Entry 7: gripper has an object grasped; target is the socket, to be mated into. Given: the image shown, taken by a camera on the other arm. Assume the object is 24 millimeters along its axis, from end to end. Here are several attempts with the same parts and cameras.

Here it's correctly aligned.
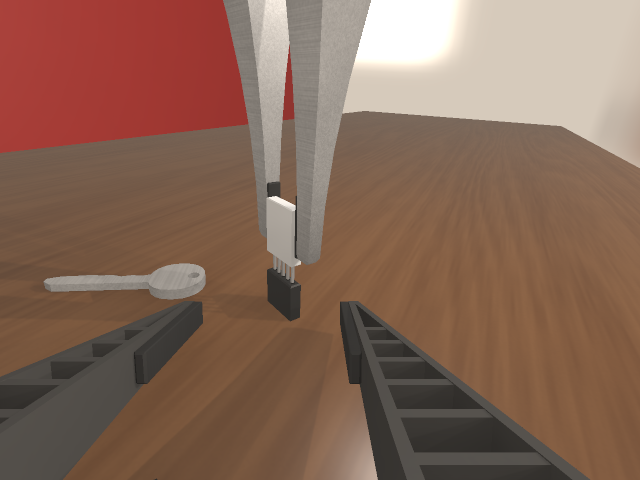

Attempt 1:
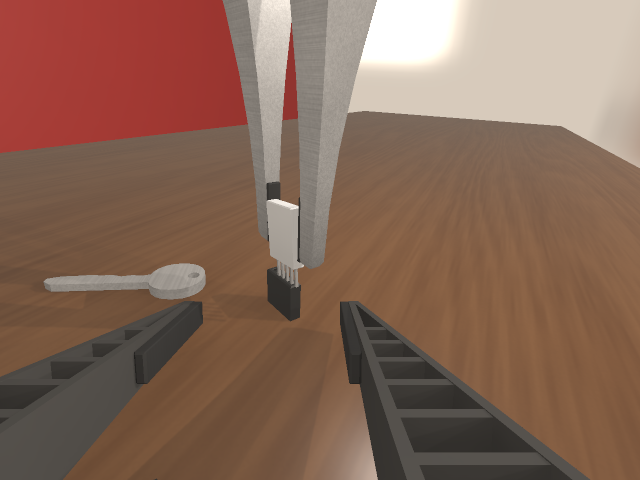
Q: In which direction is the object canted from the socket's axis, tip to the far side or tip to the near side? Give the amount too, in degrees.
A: Near side, 5°
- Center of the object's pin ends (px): (287, 280)
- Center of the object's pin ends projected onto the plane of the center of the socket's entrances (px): (287, 282)
